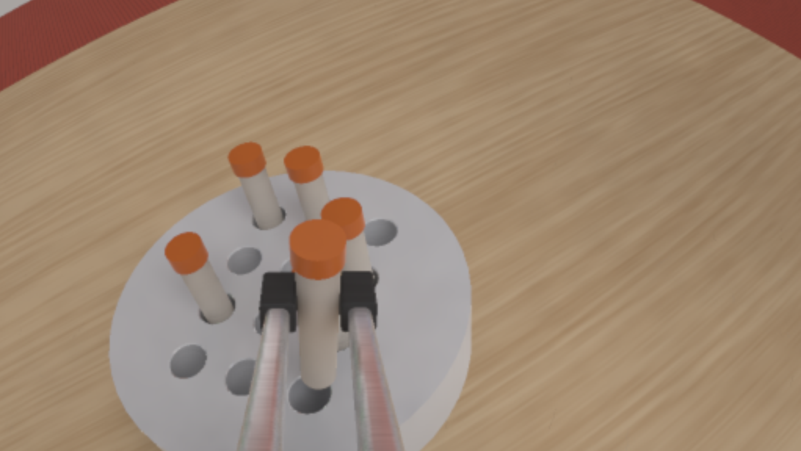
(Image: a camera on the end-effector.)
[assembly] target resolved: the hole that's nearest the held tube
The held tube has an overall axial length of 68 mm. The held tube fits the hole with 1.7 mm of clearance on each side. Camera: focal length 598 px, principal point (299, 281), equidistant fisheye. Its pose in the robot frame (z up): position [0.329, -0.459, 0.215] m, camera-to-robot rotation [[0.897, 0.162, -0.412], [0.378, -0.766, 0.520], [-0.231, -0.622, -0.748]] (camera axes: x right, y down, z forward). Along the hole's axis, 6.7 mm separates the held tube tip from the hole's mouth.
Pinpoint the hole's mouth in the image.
(309, 393)

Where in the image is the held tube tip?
(318, 375)

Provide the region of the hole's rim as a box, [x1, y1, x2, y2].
[287, 374, 331, 413]

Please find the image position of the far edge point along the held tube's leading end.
(313, 362)

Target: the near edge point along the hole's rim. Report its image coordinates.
(316, 411)

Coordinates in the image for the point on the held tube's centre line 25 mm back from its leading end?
(318, 334)

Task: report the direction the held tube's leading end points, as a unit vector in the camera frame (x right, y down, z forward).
[0.03, 0.63, 0.78]

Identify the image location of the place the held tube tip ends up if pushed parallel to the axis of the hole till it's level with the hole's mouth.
(322, 384)

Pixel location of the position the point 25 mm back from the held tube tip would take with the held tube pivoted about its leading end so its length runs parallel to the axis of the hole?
(302, 335)

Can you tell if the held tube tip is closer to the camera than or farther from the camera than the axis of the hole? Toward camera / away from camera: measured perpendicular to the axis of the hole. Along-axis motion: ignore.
Farther

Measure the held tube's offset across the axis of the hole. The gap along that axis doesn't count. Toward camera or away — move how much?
1.3 mm toward the camera.

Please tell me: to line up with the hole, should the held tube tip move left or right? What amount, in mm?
5.6 mm left

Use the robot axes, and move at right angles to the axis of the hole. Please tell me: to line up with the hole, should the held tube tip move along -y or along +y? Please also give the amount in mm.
4.7 mm -y

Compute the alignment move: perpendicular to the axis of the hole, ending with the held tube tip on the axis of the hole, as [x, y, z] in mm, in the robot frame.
[-3.2, -4.7, 0.0]

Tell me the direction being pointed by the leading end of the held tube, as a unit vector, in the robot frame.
[-0.19, -0.07, -0.98]

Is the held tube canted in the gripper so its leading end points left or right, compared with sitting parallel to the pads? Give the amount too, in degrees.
0°

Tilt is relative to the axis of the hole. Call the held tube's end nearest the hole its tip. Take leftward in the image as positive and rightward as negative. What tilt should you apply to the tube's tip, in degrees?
-11°

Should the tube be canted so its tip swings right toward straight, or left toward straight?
Right

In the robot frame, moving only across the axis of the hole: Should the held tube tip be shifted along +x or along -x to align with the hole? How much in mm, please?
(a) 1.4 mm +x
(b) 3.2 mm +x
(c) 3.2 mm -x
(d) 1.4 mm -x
c

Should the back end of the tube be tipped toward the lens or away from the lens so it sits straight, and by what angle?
Away from the lens, 5°

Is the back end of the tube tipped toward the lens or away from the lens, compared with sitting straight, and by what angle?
Toward the lens, 5°
